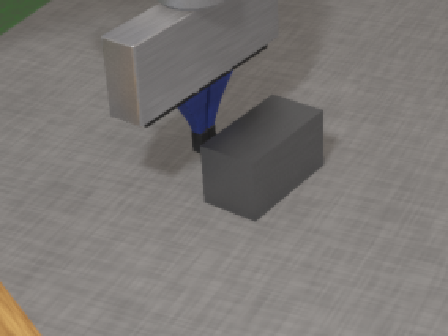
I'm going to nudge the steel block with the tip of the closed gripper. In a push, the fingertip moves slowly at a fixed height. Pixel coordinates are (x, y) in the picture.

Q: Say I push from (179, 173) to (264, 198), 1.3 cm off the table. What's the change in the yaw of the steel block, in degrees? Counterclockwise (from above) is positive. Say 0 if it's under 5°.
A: 48
